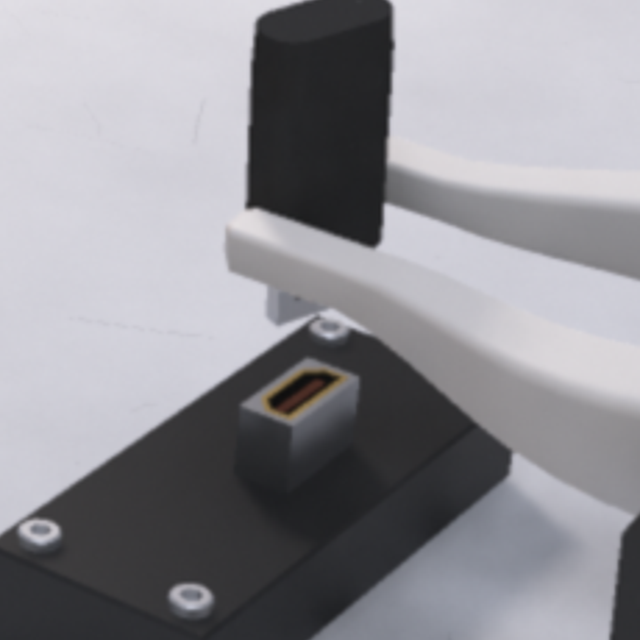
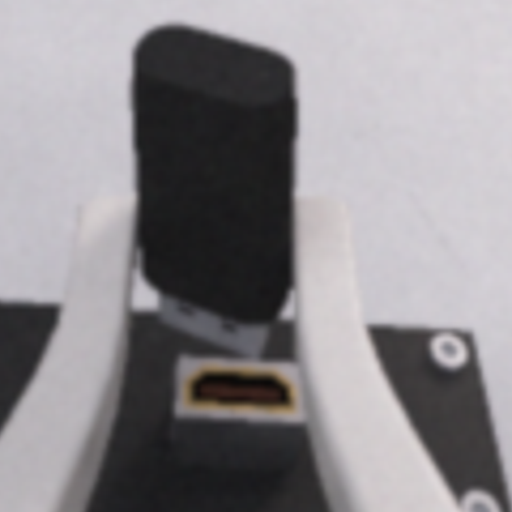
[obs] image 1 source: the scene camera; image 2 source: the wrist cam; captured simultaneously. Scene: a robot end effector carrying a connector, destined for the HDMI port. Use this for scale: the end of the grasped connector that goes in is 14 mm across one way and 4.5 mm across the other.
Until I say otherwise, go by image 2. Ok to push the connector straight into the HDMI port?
No. Tilt the connector's top 5.7° to the right, pivoting on its bottom. Twist it 23.4° anticlockwise, as seen from its top. Shift the connector 5 mm to the right and 4 mm away from the viewer. Then push it straight in.
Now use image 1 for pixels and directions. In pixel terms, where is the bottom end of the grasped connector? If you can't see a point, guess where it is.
(310, 305)
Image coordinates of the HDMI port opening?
(300, 391)
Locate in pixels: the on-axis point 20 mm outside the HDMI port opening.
(313, 264)
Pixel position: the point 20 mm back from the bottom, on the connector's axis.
(316, 179)
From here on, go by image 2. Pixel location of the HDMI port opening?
(240, 388)
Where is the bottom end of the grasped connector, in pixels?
(214, 326)
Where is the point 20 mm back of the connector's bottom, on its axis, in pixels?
(214, 218)
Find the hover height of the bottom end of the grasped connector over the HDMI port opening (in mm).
17
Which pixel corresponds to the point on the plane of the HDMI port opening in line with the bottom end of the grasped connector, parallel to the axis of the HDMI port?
(203, 406)
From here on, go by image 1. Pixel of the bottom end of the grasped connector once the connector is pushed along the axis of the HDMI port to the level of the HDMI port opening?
(298, 412)
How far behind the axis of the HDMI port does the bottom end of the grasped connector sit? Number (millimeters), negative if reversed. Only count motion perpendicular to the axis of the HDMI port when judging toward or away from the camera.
-6
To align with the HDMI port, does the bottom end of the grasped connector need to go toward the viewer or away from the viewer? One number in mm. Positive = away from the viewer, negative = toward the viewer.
6
